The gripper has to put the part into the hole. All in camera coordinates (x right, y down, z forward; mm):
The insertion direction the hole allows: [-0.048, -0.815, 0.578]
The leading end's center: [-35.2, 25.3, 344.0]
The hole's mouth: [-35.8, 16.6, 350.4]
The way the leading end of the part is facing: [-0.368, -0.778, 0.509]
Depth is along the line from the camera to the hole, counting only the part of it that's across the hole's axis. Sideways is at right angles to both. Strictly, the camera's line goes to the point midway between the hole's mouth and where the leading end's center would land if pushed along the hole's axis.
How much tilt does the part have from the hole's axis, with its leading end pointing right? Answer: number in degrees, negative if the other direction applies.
-19.0
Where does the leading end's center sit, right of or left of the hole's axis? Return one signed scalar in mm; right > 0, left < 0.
0.0
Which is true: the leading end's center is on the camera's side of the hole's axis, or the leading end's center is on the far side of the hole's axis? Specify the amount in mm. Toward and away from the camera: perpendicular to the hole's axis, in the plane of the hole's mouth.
camera's side, 0.2 mm
